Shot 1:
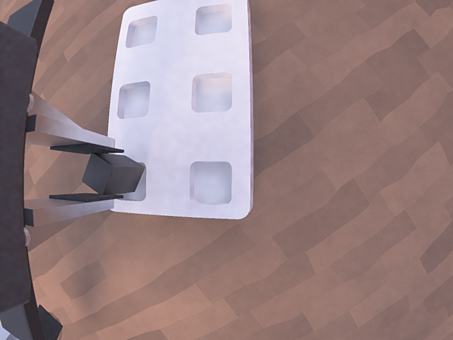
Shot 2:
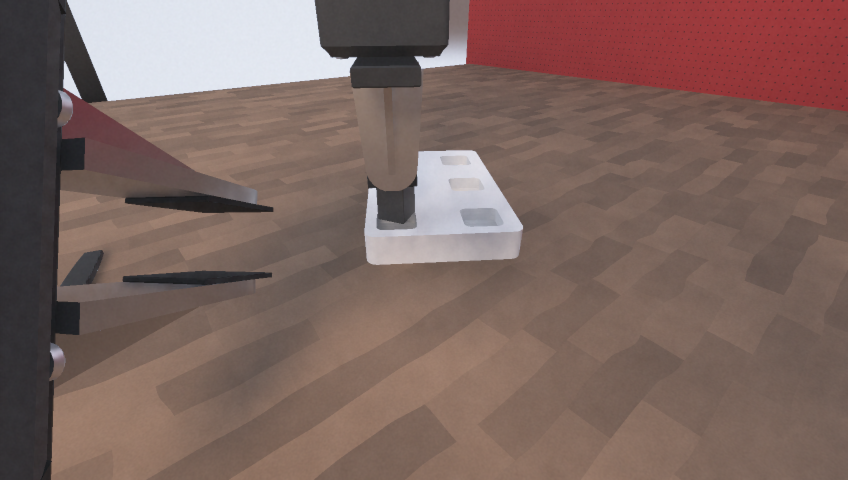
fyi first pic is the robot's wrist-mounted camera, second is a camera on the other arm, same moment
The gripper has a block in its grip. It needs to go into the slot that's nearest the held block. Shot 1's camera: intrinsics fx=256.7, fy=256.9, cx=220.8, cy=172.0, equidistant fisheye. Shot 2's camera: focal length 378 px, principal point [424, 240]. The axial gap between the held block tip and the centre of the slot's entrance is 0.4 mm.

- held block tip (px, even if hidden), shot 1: [129, 173]
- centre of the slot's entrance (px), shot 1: [129, 181]
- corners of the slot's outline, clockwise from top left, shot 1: [114, 162], [146, 161], [146, 201], [114, 199]
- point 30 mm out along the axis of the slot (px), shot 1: [93, 181]
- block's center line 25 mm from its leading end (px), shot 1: [100, 173]
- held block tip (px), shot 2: [396, 215]
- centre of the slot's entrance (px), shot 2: [396, 219]
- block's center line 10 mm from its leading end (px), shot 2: [396, 198]
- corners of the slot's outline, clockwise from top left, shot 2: [377, 211], [415, 210], [417, 228], [376, 230]
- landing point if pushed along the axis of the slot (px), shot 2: [396, 216]
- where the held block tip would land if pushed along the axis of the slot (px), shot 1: [130, 173]
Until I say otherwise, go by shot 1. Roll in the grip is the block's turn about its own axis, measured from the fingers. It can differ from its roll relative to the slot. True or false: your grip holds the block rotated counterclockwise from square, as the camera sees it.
False
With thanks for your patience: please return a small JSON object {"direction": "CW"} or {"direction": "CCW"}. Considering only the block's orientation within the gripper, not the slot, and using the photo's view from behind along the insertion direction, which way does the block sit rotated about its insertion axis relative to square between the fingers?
{"direction": "CW"}
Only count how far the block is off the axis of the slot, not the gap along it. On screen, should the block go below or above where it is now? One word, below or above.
below
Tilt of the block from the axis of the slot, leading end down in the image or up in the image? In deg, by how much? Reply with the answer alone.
up, 1.4 degrees
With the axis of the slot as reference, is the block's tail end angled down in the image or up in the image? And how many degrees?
down, 1.4 degrees
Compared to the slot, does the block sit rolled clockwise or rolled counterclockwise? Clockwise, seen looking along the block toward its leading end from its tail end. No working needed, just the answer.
clockwise
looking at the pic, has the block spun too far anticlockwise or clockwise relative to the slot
clockwise
